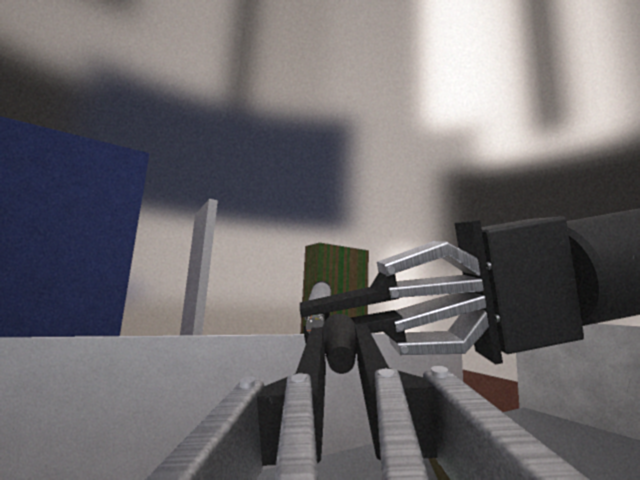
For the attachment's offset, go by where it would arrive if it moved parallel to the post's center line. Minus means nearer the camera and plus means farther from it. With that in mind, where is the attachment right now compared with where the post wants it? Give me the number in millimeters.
-3 mm

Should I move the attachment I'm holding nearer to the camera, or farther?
I should move it farther.

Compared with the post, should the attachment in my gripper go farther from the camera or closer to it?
It should go farther from the camera.

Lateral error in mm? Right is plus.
14 mm

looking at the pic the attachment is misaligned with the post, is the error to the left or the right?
to the right
